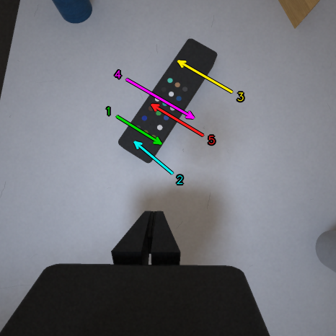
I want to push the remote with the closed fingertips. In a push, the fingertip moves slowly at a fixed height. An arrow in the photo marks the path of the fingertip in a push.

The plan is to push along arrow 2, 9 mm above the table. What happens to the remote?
It slides, and turns clockwise by about 20° (seen from above).
